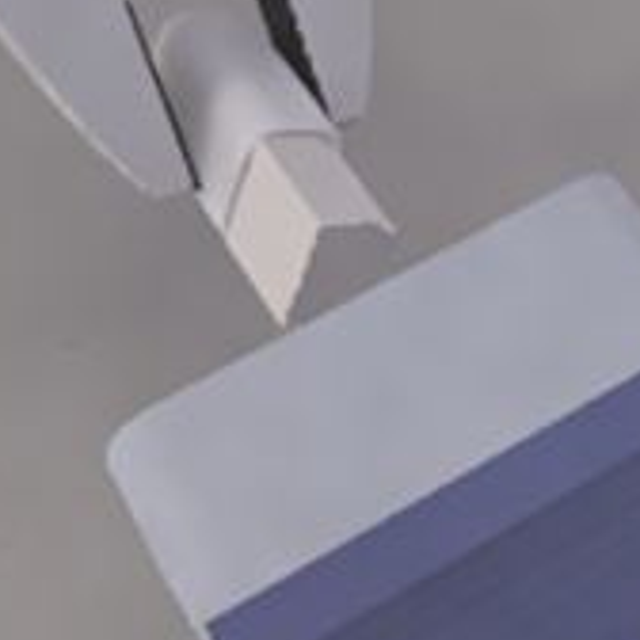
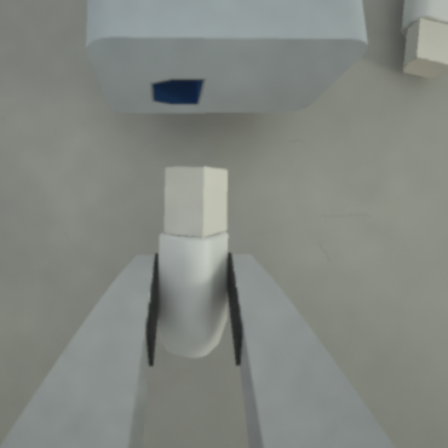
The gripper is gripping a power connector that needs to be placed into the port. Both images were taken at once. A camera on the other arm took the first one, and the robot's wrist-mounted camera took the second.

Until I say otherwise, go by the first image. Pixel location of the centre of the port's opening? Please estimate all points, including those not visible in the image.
(465, 374)

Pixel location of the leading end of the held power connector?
(343, 274)

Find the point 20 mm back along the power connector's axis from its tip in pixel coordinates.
(275, 177)

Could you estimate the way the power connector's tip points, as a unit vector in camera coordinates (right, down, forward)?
[0.51, 0.69, -0.51]

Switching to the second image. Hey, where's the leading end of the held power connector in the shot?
(195, 168)

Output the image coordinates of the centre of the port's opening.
(176, 92)

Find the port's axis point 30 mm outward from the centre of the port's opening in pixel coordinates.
(179, 198)

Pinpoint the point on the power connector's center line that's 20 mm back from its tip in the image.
(194, 240)

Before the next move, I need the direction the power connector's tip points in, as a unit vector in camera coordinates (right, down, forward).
[0.02, -1.00, 0.05]

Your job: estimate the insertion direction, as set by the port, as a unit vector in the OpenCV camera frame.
[-0.03, -0.98, 0.20]

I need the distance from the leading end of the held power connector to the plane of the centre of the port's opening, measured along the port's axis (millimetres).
21.4

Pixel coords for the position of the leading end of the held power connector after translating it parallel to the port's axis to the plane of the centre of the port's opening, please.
(193, 95)

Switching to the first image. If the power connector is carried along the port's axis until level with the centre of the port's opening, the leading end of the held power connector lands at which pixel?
(432, 400)

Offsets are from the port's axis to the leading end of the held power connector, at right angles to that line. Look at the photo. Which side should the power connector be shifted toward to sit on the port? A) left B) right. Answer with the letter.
B

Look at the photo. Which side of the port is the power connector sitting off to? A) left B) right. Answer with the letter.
A

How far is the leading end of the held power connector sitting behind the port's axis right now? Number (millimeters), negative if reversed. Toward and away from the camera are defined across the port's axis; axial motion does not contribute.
0.6

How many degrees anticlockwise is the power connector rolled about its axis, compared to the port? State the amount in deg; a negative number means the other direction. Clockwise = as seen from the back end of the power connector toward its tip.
30.0

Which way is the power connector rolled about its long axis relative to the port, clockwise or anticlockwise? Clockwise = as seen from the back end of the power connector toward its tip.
Anticlockwise

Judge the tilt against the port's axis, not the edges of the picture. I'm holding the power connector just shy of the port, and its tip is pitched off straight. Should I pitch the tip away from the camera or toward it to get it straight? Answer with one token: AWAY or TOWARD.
AWAY

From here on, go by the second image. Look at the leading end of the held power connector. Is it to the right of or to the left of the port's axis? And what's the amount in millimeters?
4.7 mm right

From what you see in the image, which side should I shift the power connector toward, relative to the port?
The left

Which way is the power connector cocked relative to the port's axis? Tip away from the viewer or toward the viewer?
Toward

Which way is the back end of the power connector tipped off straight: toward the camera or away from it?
The back end is tipped away from the camera.
